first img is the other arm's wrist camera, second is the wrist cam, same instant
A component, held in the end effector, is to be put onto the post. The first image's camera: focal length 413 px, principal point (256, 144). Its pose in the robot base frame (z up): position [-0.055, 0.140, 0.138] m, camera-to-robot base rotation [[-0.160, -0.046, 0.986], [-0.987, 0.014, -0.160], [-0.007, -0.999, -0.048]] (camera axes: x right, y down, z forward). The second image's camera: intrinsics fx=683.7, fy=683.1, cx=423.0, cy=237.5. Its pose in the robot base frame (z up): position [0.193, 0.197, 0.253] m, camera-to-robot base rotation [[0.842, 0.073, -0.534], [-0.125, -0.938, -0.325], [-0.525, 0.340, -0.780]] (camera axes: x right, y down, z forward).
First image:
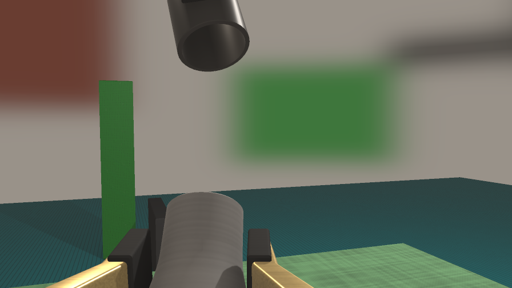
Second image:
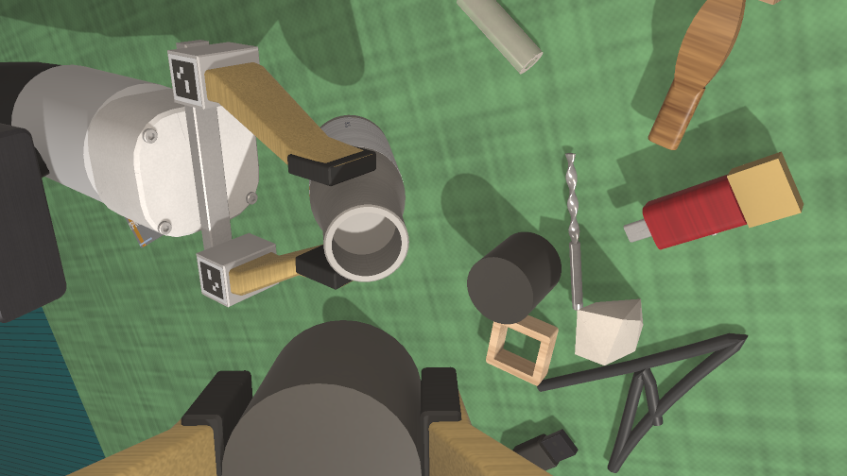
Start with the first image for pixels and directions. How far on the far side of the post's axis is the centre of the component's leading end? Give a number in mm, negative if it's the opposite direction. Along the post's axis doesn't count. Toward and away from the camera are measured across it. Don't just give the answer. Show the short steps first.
The first image: leading end at (214, 48), post at (205, 210)
The second image: leading end at (345, 393), post at (366, 244)
Let g be the gap along the axis, d the offset away from the first image's camera, and s the offset to the right in the first image
s ≈ -2.0 mm
In the first image it looks 64.4 mm out along the axis: 0.88 g - 0.48 d = 64.4
In the second image it looks -9.3 mm across the axis (right is positive): 1.0 d = -9.3
Solving: g = 68.1 mm, d = -9.3 mm
Final answer: -9.3

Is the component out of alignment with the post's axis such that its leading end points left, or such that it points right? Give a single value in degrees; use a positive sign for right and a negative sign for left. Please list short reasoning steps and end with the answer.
Leading end at (214, 48)
20 mm back along its center line: (205, 12)
If it were straight, that would be at (217, 17)
The difference has a component of 12.2 px left
At about 2.36 px/mm, that's 12.2 / 2.36 = 5.2 mm
Its rear end leans asin(5.2 / 20) = 15° that way, so its leading end points right
Final answer: 15

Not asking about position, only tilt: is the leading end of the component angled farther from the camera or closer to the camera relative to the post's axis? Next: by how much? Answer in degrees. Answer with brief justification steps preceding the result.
Leading end at (214, 48)
20 mm back along its center line: (205, 12)
If it were straight, that would be at (217, 17)
The difference has a component of 4.7 px closer to the camera
At about 1.99 px/mm, that's 4.7 / 1.99 = 2.4 mm
Its rear end leans asin(2.4 / 20) = 7° that way, so its leading end points farther from the camera
Final answer: Farther, 7 degrees
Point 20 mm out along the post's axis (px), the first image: (209, 159)
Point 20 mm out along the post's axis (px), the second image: (373, 277)
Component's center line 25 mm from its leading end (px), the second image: (326, 459)
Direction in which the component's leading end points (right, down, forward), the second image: [0.00, -0.18, 0.98]
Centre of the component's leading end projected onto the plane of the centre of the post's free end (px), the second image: (333, 244)
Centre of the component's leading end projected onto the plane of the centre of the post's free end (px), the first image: (200, 195)

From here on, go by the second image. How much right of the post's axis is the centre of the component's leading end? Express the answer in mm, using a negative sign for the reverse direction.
-9.4

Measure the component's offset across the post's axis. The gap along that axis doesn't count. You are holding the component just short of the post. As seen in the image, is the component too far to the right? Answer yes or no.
No

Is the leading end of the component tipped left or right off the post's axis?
Right
